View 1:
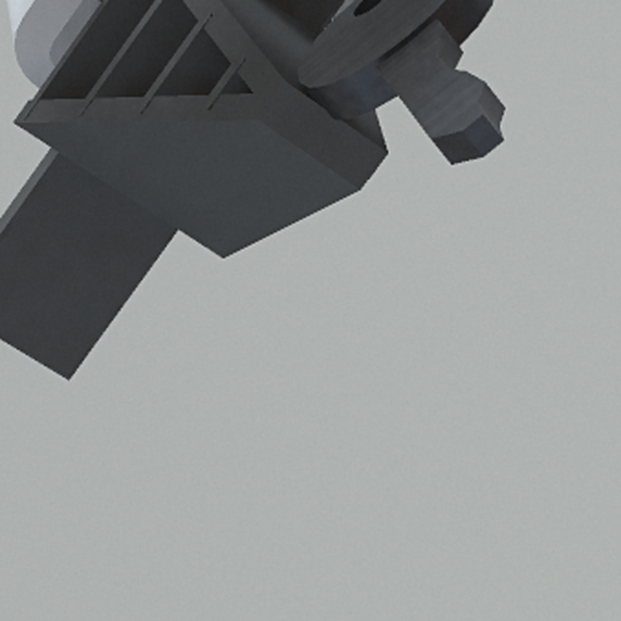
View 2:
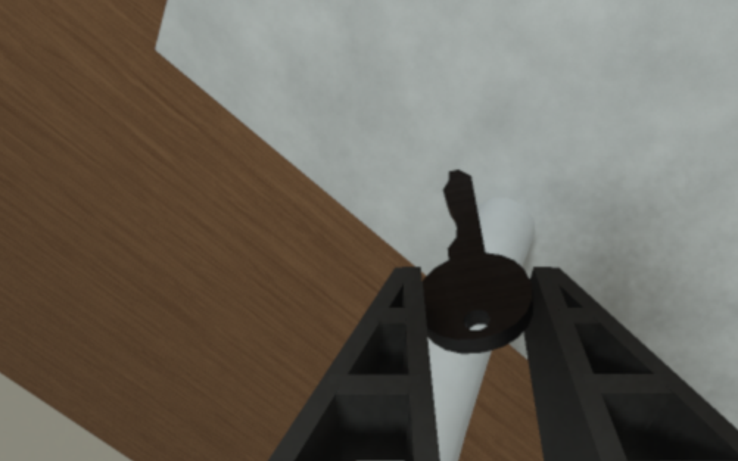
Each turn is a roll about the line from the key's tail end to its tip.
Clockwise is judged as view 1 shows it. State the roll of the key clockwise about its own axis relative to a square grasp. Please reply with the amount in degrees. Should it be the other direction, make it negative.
15

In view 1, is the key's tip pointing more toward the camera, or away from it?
toward
